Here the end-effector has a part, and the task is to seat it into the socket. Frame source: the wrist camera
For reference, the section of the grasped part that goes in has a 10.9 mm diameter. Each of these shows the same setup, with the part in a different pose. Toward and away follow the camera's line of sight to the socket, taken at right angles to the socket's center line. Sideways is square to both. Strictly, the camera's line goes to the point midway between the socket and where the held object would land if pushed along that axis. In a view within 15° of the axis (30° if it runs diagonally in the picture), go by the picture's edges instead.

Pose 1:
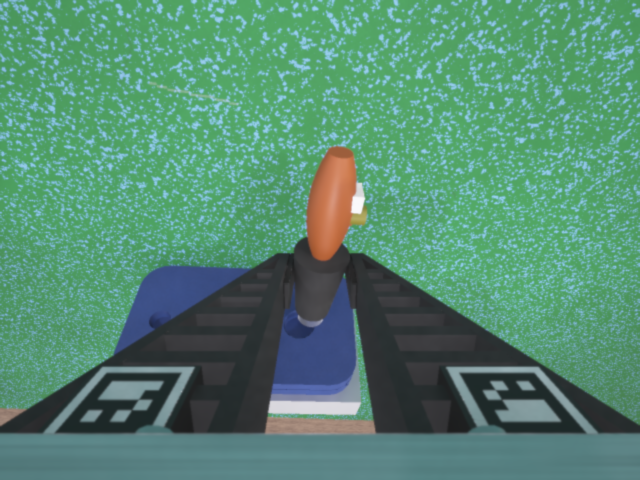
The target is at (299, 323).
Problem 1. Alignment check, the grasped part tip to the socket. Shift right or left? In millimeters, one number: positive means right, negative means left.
-4.5

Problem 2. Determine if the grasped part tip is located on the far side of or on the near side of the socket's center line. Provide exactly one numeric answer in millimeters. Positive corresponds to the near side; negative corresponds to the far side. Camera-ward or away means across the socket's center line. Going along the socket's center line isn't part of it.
-1.3
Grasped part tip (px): (310, 316)

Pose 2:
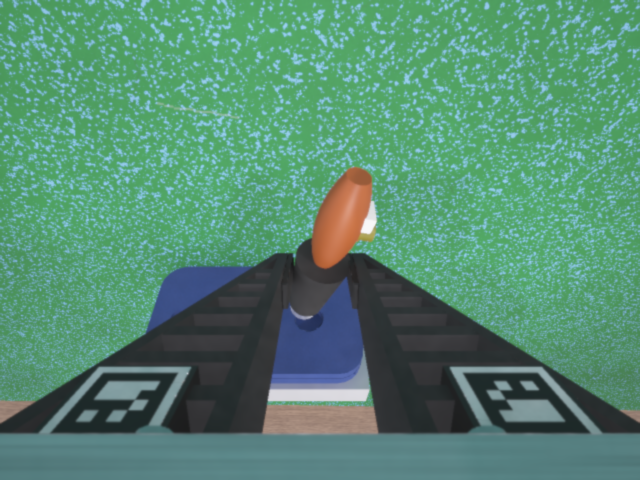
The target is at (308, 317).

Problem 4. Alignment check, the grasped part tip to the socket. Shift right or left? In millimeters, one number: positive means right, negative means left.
+2.4

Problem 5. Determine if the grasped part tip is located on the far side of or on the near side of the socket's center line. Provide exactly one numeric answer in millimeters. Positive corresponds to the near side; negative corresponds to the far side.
+0.7
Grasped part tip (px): (302, 308)

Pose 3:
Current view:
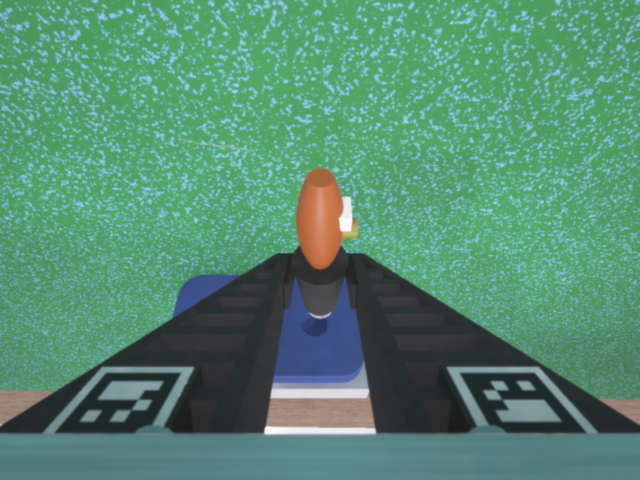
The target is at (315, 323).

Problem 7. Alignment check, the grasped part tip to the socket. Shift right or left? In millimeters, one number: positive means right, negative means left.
-2.5

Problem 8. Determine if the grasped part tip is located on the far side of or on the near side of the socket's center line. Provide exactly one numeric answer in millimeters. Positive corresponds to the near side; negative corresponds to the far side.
+4.2
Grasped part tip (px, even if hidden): (320, 307)

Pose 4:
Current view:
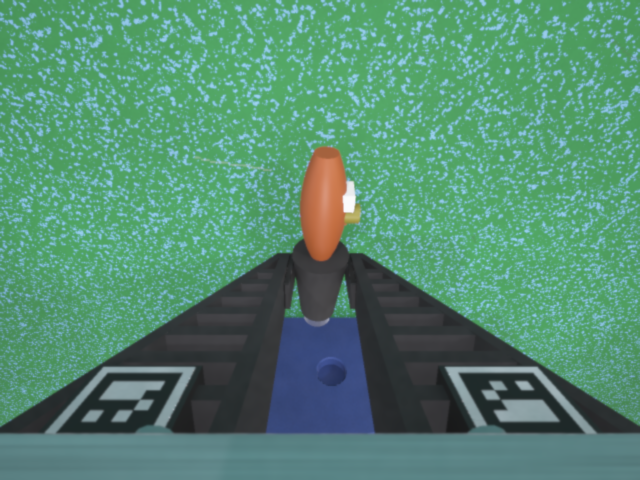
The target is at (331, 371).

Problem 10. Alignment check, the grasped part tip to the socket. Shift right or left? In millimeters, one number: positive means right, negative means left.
+6.5

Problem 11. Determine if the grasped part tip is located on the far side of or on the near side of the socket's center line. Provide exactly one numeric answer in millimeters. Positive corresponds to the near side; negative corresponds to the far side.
-12.7
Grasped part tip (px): (316, 316)

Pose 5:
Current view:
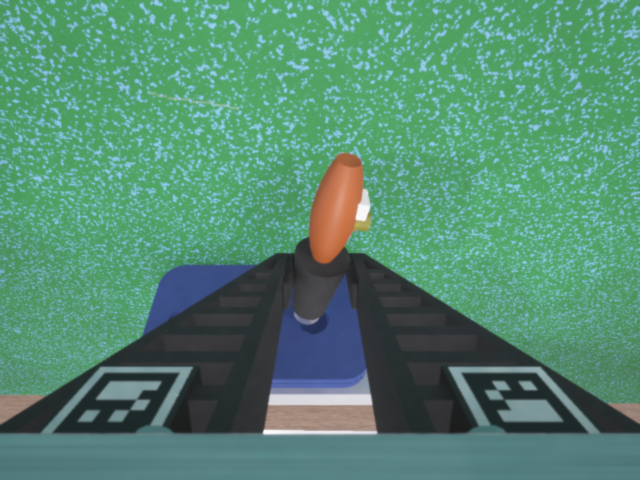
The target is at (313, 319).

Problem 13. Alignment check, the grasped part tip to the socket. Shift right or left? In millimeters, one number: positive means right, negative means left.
+2.7

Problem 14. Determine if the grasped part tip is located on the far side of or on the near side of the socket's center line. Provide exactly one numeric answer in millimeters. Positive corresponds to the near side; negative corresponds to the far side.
-0.5
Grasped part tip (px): (306, 313)

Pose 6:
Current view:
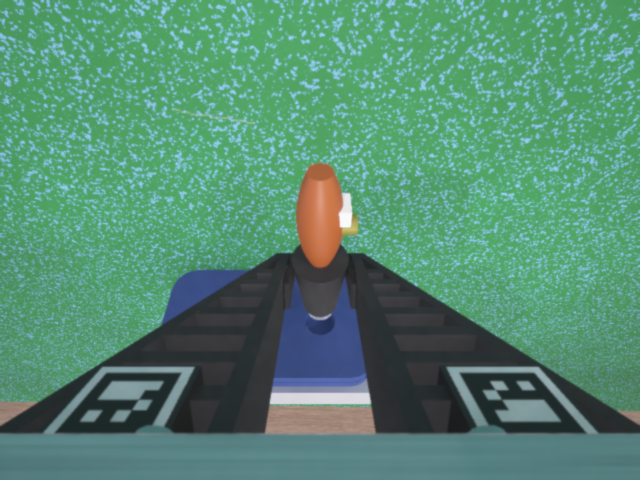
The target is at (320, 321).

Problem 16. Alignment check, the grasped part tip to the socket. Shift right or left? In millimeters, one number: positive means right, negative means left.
0.0

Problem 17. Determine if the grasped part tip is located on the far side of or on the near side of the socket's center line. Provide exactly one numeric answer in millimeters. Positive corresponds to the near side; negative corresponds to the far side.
0.0
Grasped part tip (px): (320, 309)

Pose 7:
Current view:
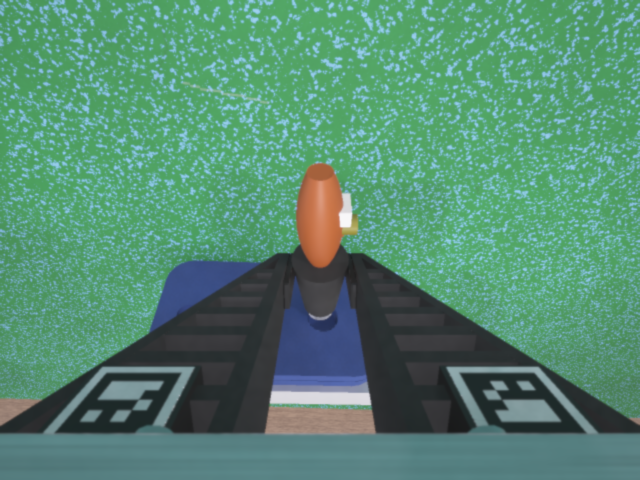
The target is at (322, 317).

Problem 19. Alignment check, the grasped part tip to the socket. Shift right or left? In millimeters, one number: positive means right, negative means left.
+1.5

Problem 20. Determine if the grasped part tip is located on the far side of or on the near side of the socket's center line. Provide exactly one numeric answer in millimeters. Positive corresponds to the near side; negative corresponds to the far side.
-1.7
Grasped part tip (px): (320, 309)

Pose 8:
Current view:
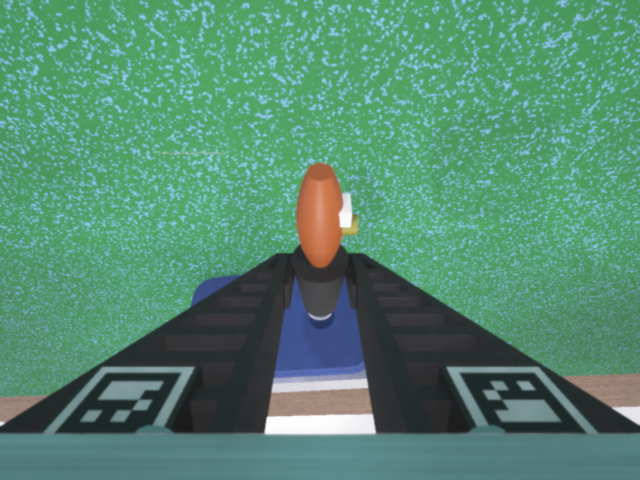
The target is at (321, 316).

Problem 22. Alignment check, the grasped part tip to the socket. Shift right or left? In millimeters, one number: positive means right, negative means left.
-0.6

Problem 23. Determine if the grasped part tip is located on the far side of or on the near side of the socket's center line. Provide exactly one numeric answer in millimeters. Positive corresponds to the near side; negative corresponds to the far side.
+7.8
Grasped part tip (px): (320, 309)
